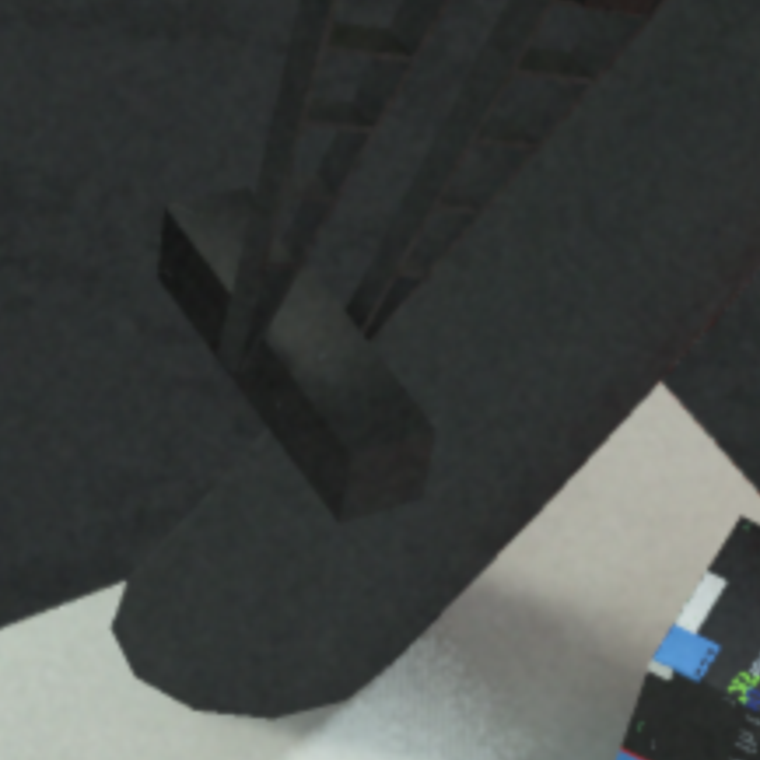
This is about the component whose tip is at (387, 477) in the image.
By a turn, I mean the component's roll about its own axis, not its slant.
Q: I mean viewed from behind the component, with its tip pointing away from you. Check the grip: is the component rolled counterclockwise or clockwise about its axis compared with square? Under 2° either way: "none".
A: clockwise
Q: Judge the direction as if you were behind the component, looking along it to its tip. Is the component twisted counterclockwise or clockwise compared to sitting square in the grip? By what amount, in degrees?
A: clockwise, 21°
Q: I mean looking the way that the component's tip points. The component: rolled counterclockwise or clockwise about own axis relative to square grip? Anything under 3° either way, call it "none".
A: clockwise
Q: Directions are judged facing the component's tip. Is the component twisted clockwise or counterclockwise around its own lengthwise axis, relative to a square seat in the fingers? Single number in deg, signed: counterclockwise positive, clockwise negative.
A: +21
